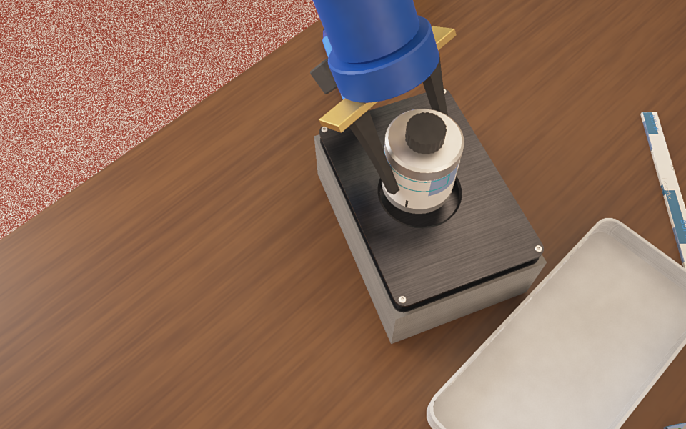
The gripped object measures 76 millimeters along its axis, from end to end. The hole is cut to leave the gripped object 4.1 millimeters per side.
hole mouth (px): (419, 190)
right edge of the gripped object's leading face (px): (449, 189)
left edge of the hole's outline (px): (380, 184)
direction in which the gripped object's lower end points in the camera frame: [0.03, 0.48, 0.87]
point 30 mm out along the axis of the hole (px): (423, 171)
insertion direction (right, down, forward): [0.03, 0.48, 0.87]
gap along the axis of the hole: 5.8 mm
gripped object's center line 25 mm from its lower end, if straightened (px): (419, 167)
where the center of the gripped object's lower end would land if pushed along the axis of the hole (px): (416, 188)
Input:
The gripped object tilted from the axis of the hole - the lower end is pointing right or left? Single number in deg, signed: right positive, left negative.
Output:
0.1
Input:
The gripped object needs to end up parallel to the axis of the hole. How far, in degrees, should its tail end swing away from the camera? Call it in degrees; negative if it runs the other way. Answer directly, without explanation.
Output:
0.1
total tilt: 0.1°
